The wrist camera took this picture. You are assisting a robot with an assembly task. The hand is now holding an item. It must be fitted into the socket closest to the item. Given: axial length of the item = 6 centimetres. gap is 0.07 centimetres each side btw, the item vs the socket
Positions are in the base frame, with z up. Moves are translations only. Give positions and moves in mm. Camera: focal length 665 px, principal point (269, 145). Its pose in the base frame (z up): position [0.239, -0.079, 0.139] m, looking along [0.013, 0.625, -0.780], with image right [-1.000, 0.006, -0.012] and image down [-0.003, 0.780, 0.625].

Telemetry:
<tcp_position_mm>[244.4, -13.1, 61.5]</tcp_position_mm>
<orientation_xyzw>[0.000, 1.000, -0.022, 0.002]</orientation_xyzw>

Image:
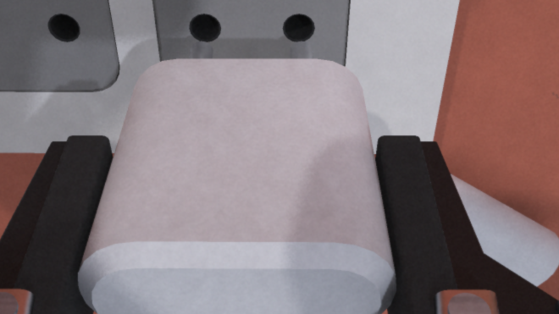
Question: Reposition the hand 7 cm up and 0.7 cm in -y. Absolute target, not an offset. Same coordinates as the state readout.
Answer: [244.4, -20.1, 131.5]
